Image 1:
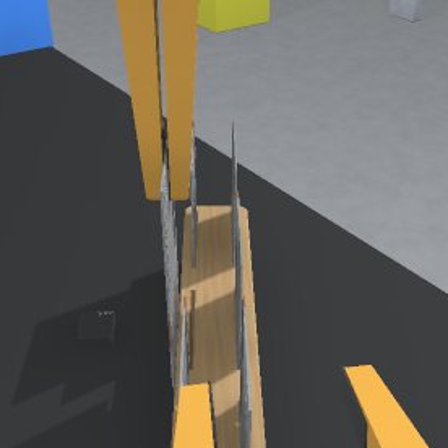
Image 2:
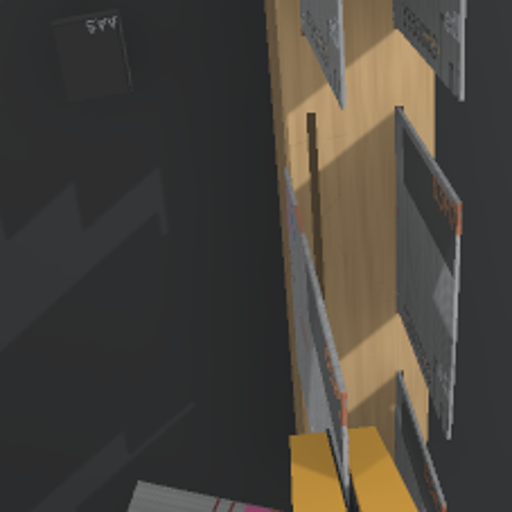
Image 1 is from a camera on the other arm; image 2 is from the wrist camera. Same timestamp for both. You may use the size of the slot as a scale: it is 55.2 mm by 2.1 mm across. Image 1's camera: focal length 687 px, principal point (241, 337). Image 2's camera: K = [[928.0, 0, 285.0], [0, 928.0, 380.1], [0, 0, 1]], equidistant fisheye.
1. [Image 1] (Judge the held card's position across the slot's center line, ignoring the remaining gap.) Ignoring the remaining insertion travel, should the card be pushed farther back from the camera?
Yes.
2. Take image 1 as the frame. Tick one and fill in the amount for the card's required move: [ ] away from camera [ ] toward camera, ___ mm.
Away from camera, 11 mm
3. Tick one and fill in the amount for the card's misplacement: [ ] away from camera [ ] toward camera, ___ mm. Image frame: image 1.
Toward camera, 11 mm
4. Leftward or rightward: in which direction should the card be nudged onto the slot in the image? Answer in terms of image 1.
Rightward
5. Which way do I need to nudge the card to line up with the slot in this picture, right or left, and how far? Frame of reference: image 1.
Right, 7 mm
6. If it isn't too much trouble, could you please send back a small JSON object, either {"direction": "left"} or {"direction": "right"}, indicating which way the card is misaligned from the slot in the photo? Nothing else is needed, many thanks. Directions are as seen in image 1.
{"direction": "left"}
